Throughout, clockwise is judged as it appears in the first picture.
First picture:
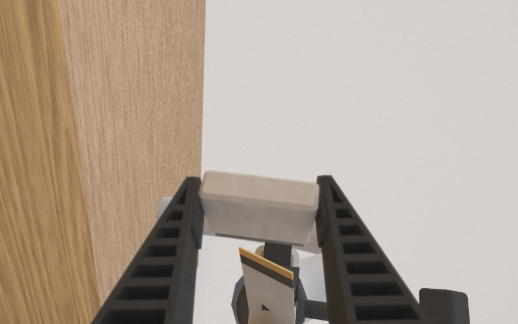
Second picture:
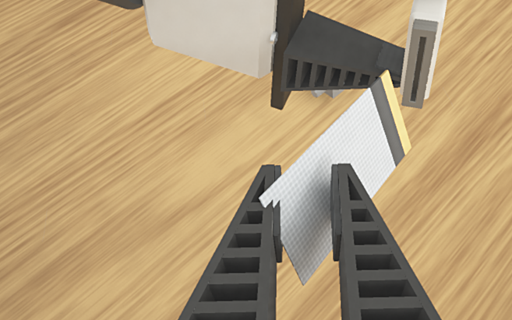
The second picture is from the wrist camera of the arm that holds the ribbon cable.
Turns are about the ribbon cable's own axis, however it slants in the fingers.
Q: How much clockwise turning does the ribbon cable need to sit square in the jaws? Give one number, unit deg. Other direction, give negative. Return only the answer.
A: -24
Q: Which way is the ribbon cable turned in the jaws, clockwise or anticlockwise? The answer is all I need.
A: Clockwise
